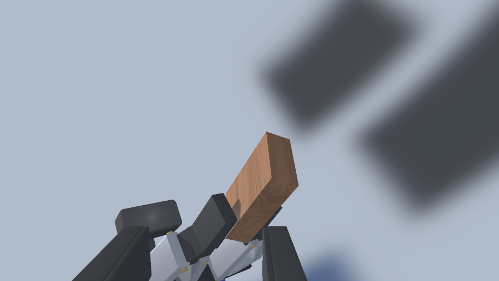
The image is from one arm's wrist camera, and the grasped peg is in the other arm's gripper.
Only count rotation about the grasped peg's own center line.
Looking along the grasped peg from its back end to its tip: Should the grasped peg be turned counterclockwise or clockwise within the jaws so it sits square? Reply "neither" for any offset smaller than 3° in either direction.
Clockwise
